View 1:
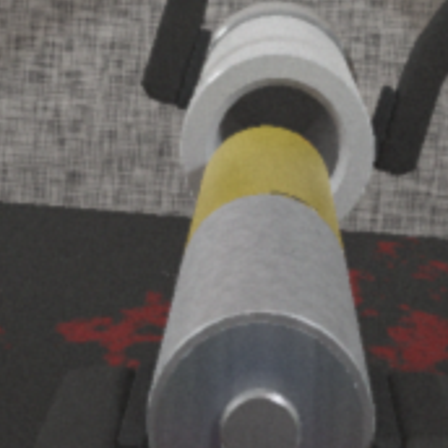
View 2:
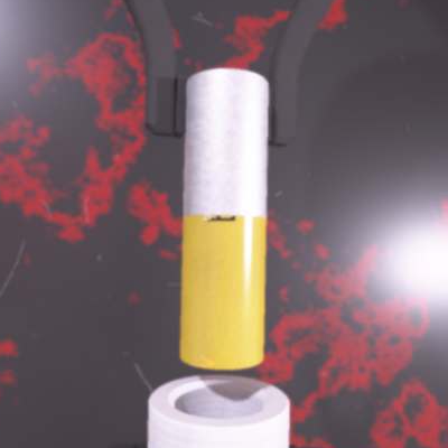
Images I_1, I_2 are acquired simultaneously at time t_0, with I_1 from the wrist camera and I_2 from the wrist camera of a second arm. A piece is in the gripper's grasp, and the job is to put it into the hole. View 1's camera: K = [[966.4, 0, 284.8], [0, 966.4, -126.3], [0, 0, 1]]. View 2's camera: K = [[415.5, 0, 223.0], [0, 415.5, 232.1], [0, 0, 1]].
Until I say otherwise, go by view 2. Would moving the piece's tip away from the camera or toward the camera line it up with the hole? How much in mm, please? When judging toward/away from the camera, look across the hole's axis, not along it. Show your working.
View 2: tip at x=221, y=357, hole at x=219, y=397
View 1: tip at x=266, y=190, hole at x=277, y=149
Let g be the gap along the axis, d the offset away from view 2's camera, and s the offset to the right in view 2
s ≈ 0.4 mm
In view 2 it looks 9.2 mm out along the axis: 0.94 g + 0.35 d = 9.2
In view 1 it looks 6.4 mm out along the axis: 0.26 g + 0.92 d - 0.3 s = 6.4
Solving: g = 8.0 mm, d = 4.8 mm
Answer: 4.8 mm toward
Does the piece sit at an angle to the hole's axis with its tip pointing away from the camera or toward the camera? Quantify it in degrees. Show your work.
Tip at x=221, y=357
50 mm back along its center line: x=225, y=161
If it were straight, that would be at x=225, y=161
The difference has a component of 0.0 px toward the camera
At about 0.74 px/mm, that's 0.0 / 0.74 = 0.0 mm
Its tail end leans asin(0.0 / 50) = 0° that way
Answer: 0°
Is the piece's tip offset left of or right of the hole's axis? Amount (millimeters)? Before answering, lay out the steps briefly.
Tip at x=221, y=357, hole at x=219, y=397
Gap along the axis ≈ 8.1 mm
Pushed straight in, it lands at x=221, y=389
Its miss has a component of 1.6 px right
Scale that way ≈ 4.03 px/mm
Offset = 1.6 / 4.03 = 0.4 mm
Answer: 0.4 mm right
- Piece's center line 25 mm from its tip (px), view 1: x=264, y=246
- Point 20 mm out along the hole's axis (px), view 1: x=277, y=184
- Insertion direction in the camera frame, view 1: [-0.01, 0.02, 1.00]
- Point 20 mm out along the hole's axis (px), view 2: x=221, y=314
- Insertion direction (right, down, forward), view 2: [-0.02, 1.00, -0.02]
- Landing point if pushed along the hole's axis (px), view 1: x=266, y=175
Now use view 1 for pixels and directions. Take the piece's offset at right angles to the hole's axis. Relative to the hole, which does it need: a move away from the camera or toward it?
toward
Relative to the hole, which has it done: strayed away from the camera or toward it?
away
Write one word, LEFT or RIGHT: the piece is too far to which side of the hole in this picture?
LEFT
